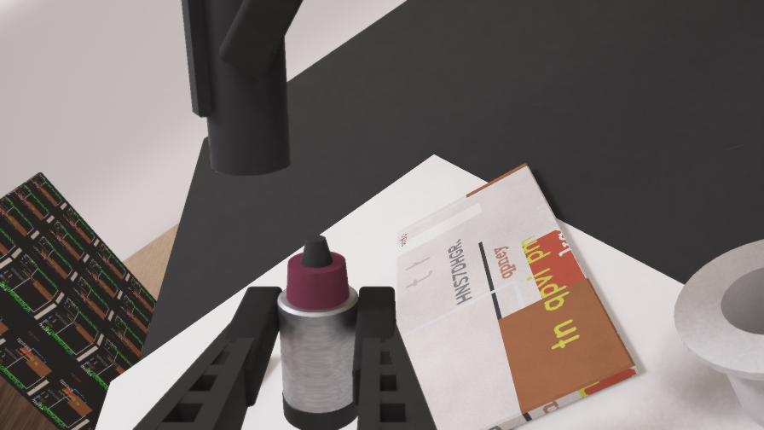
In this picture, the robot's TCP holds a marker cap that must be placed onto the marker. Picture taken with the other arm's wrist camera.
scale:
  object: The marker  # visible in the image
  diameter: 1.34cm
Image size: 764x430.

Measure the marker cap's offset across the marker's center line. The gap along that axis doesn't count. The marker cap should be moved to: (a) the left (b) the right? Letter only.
b
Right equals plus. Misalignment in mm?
-12.3 mm
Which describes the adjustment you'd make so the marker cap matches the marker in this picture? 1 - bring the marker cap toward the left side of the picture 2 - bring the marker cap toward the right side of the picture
2
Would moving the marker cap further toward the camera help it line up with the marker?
Yes
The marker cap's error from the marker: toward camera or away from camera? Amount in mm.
Away from camera, 8.3 mm.
